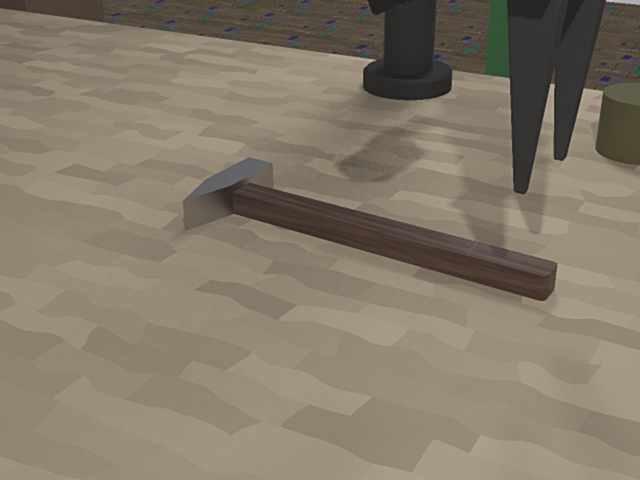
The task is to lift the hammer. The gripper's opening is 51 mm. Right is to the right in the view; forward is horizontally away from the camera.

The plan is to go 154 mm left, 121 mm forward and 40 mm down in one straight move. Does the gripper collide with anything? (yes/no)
no
